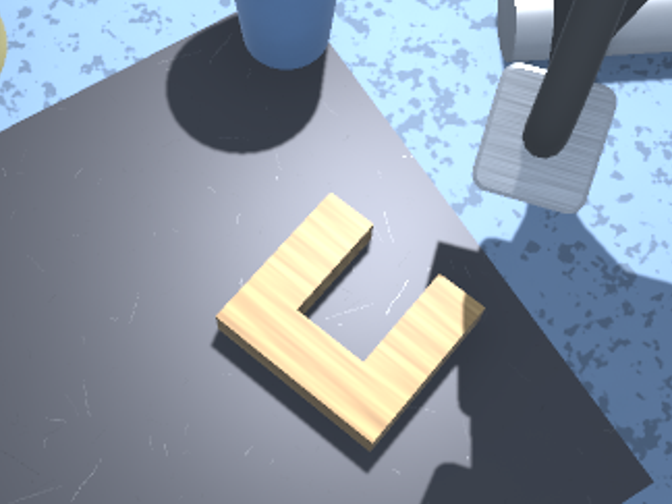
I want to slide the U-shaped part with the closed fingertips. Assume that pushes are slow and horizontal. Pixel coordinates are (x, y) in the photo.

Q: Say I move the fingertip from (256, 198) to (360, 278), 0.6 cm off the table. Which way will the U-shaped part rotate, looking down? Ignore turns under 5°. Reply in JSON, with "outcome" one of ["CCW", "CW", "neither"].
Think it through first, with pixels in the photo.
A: In the photo, it goes mostly right.
The center of mass is at (342, 326).
The push's line passes above the center of mass.
Pushing right, above the center of mass, turns it clockwise.
Answer: {"outcome": "CW"}
